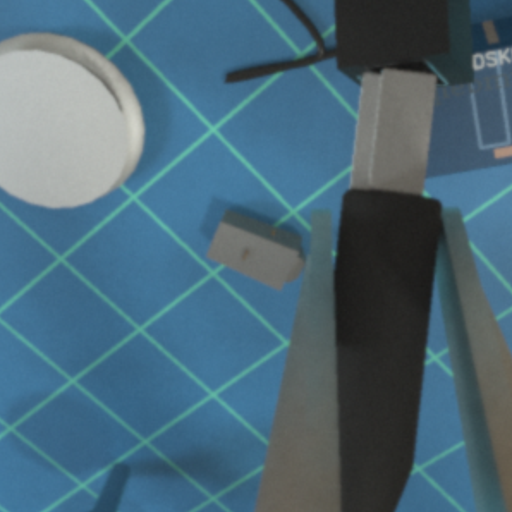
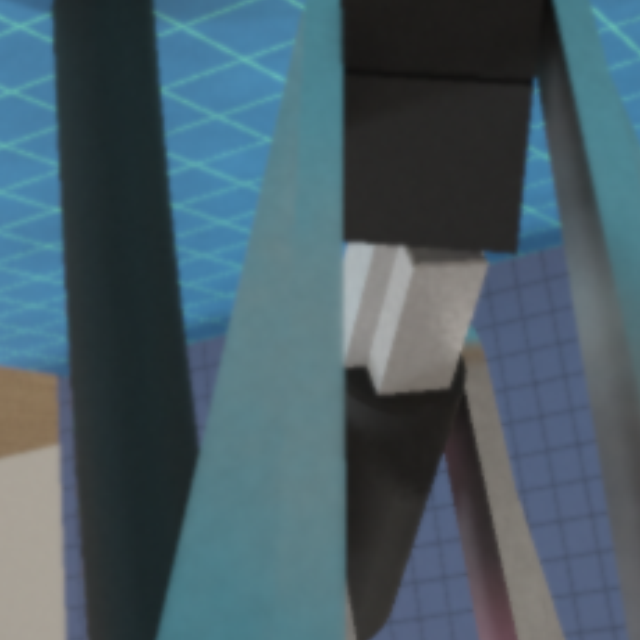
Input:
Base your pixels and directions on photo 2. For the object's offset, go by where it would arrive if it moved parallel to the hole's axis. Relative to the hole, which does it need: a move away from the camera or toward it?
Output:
away
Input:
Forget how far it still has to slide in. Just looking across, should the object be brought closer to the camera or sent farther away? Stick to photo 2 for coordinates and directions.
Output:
farther away
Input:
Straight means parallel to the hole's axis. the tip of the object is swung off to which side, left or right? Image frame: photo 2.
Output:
right
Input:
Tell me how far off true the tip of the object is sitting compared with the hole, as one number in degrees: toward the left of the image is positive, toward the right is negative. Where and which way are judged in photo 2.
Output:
-9.7°
